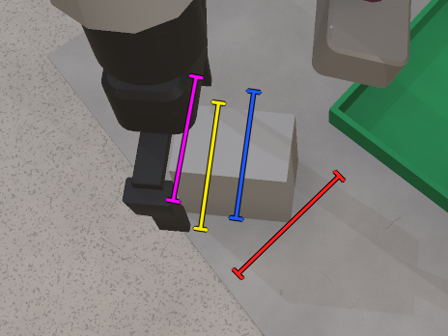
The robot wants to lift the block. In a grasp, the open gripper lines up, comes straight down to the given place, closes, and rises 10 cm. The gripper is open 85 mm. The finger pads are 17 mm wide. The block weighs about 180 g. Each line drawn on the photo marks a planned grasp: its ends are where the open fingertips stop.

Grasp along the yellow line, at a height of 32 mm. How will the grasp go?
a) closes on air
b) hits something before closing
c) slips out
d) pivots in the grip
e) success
e
